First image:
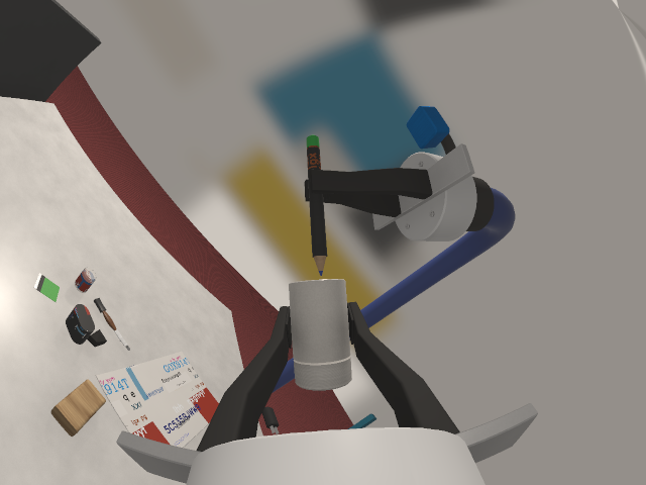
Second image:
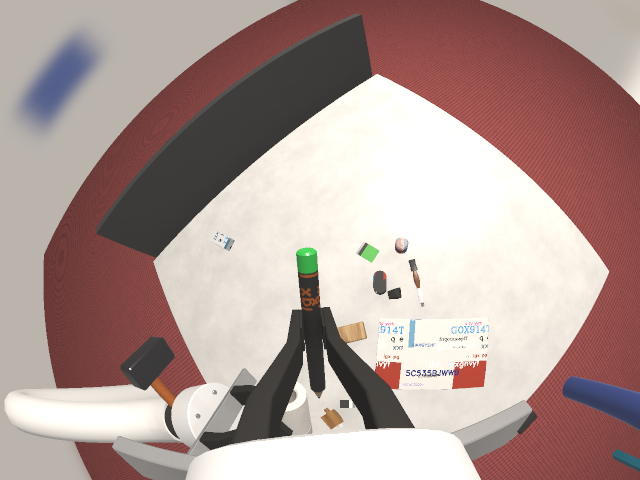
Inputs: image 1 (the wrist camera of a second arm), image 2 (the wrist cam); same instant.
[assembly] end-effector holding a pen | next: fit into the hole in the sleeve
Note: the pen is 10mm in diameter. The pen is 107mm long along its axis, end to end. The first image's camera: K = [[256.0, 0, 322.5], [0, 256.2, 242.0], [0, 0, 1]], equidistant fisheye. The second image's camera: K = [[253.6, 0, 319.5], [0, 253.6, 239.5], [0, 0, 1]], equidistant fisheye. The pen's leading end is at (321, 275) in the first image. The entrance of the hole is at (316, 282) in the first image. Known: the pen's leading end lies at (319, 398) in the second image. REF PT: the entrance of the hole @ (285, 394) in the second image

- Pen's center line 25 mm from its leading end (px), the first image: (318, 238)
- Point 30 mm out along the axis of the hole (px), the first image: (313, 229)
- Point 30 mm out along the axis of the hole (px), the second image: (279, 366)
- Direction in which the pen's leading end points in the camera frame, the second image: [0.05, 0.96, 0.28]
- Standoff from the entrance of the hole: 5.9 mm
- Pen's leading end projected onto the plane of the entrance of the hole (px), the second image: (319, 403)
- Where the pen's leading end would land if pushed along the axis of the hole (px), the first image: (321, 284)
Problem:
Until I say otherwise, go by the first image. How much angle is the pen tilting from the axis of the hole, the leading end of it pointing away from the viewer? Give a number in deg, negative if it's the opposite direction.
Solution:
0
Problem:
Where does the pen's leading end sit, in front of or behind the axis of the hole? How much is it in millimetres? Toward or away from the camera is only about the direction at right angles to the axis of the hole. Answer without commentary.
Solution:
26.1 mm behind
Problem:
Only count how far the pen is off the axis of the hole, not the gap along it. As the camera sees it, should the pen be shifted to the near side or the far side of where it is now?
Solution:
the near side
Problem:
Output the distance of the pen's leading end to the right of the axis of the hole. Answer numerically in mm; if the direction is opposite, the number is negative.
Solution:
2.7
